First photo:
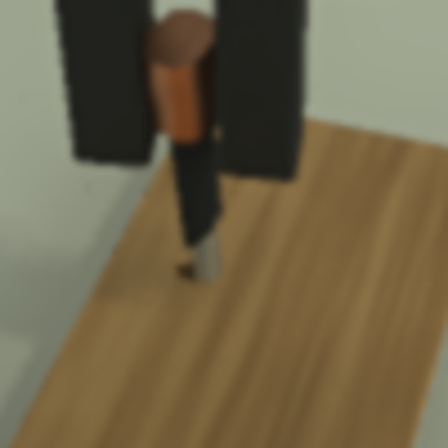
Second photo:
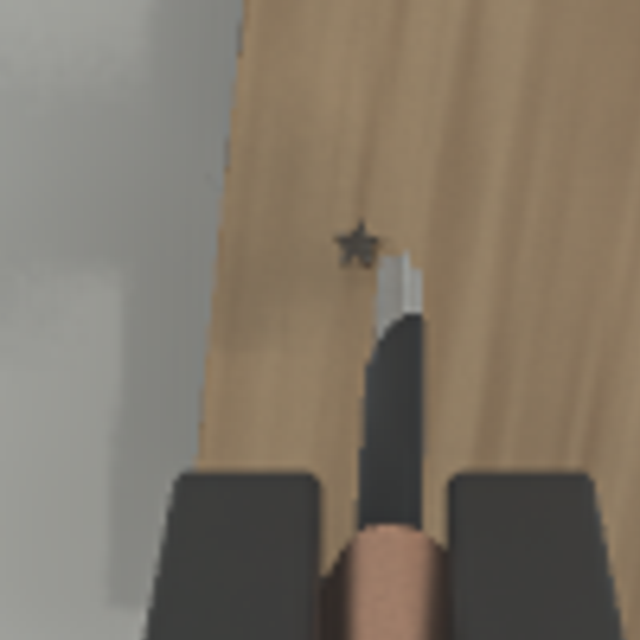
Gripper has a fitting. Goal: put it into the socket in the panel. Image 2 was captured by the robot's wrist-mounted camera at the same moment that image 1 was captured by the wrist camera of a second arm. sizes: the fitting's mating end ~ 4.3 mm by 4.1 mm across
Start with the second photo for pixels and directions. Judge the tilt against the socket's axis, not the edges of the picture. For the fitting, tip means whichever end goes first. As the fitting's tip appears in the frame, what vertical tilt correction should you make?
Tip tilted down
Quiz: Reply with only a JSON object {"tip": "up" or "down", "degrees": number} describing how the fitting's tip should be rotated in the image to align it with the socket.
{"tip": "down", "degrees": 18}
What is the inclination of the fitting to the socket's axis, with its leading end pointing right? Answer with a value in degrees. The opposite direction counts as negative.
3
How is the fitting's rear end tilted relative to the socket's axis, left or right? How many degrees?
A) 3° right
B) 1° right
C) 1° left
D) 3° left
D
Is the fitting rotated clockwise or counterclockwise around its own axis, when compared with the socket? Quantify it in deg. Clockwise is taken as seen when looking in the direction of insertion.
Can't tell exactly from this view: somewhere between 26° clockwise and 8° counterclockwise. I'd look again from closer, or from another side.
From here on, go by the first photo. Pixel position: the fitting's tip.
[209, 274]
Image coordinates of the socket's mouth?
[188, 271]
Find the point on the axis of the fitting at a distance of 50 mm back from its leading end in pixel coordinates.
[184, 77]
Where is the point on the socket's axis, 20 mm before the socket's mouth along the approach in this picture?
[191, 172]
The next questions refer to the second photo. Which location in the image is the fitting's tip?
[397, 268]
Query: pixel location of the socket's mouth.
[358, 247]
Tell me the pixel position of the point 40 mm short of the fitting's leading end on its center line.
[386, 558]
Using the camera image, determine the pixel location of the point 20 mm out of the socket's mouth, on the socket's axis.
[360, 304]
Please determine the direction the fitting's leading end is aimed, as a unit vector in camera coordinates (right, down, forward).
[0.03, -0.63, 0.77]
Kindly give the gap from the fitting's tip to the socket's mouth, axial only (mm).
1.4 mm
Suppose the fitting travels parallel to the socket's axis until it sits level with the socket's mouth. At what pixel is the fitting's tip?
[397, 265]
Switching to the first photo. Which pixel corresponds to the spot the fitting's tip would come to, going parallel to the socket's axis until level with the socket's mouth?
[209, 280]
